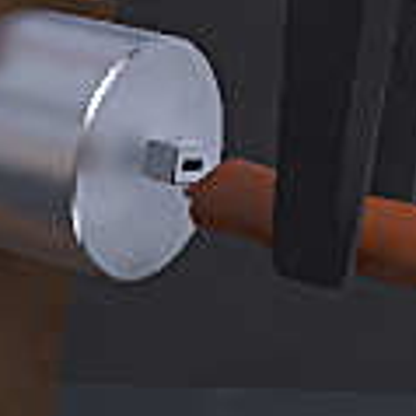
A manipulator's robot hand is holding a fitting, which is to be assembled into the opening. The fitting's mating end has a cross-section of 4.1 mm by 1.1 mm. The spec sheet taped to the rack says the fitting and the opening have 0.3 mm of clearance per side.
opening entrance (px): [192, 165]
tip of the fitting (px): [194, 186]
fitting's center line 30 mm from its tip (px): [378, 236]
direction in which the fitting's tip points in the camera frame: [-0.78, -0.18, 0.60]
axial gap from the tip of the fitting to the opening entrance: 3 mm
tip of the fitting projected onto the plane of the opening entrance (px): [175, 181]
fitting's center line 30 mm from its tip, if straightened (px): [396, 237]

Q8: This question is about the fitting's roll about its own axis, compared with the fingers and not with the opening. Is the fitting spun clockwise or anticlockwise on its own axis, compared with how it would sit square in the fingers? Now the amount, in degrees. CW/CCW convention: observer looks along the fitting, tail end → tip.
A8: Unclear from this view: somewhere between 19° anticlockwise and 66° anticlockwise. A closer look or another angle would help.

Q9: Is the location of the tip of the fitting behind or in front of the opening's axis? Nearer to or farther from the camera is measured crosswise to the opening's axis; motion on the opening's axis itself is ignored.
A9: in front

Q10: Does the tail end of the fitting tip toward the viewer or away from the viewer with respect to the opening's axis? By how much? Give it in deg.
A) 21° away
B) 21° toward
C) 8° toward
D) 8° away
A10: C

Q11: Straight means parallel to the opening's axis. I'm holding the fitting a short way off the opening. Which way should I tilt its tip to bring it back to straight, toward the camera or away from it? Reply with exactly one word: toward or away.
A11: toward

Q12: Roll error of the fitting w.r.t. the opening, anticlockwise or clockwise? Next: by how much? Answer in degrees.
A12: Unclear from this view: somewhere between 18° anticlockwise and 66° anticlockwise. A closer look or another angle would help.
